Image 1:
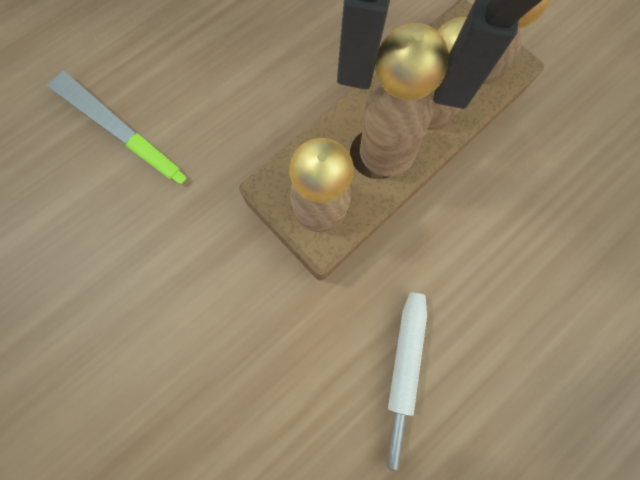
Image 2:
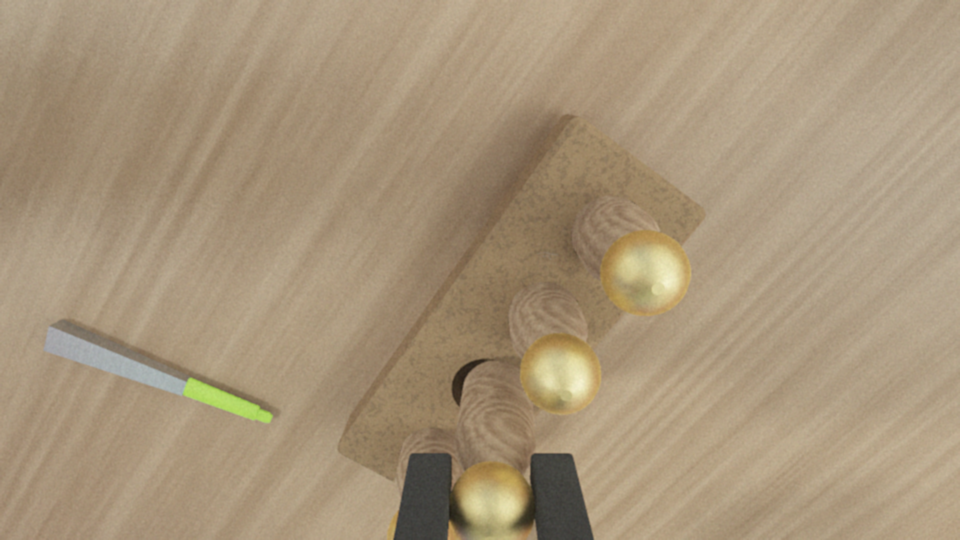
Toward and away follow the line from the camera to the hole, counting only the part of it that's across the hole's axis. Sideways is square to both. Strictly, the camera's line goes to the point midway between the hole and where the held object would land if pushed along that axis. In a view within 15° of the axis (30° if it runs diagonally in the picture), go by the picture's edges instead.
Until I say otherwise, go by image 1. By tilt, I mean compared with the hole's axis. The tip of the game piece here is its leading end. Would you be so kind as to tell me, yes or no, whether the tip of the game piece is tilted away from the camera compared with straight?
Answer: No

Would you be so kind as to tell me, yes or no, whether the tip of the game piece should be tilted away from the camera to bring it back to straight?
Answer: Yes

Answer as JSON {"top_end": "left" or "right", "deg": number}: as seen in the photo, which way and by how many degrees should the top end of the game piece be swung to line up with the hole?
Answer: {"top_end": "right", "deg": 3.5}

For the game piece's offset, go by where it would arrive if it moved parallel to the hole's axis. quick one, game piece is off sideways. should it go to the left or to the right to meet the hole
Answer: to the left

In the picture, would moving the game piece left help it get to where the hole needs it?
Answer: Yes
